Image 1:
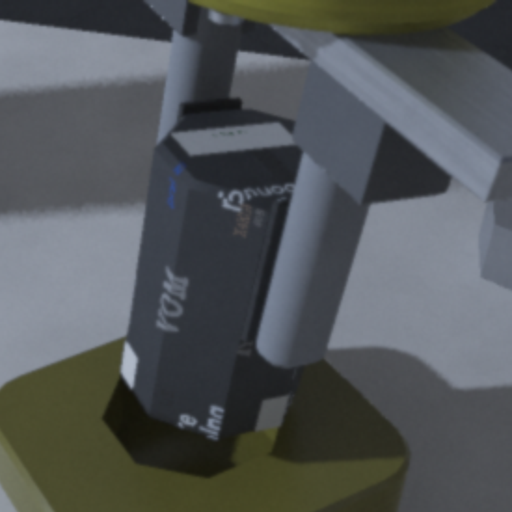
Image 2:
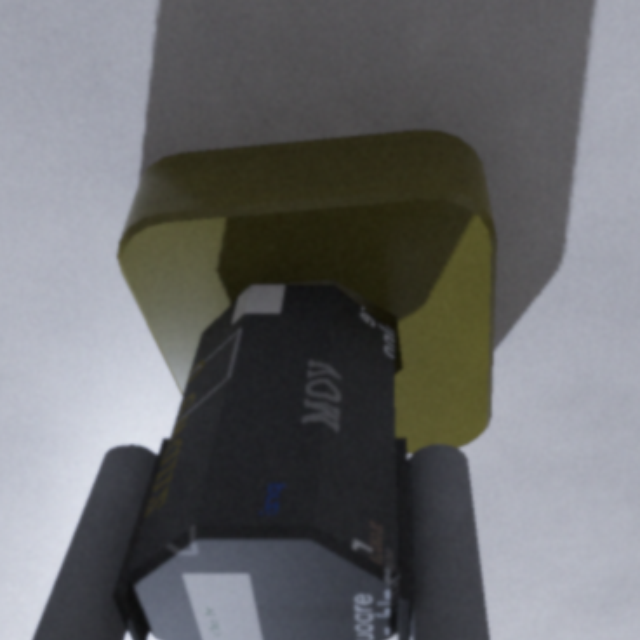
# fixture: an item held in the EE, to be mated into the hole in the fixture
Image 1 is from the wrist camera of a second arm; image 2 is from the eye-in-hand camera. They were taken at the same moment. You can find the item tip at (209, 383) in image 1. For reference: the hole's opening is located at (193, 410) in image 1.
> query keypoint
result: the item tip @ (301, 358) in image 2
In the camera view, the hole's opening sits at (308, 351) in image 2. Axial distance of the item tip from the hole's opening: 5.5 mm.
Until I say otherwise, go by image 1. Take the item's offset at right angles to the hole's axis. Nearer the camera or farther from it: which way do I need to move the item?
Nearer the camera.

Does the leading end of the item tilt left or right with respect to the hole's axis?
left

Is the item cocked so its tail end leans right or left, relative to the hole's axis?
right
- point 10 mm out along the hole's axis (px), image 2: (305, 390)
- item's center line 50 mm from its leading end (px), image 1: (256, 167)
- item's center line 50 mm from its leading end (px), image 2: (270, 593)
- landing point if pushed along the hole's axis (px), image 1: (208, 402)
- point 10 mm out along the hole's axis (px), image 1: (194, 375)

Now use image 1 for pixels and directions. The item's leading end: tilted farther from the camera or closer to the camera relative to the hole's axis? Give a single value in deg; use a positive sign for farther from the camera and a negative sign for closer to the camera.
-5
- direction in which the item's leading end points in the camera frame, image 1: [-0.10, 0.74, 0.67]
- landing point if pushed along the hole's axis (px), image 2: (302, 337)

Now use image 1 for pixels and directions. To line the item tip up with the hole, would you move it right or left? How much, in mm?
left, 3 mm

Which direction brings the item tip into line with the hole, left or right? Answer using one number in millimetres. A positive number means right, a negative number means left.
-3
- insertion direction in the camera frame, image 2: [-0.02, -0.76, 0.65]
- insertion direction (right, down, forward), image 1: [0.04, 0.69, 0.72]

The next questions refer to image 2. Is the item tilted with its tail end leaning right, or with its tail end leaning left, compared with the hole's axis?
left

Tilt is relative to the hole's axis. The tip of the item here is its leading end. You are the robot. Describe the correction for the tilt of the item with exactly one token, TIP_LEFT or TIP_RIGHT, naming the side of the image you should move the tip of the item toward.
TIP_LEFT
